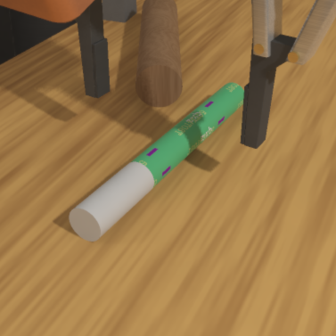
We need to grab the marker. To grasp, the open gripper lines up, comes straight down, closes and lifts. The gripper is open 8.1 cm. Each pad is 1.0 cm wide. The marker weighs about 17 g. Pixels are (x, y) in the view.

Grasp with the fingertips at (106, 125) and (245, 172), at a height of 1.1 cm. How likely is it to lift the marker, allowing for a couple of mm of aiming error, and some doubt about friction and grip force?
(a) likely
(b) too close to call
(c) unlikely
b
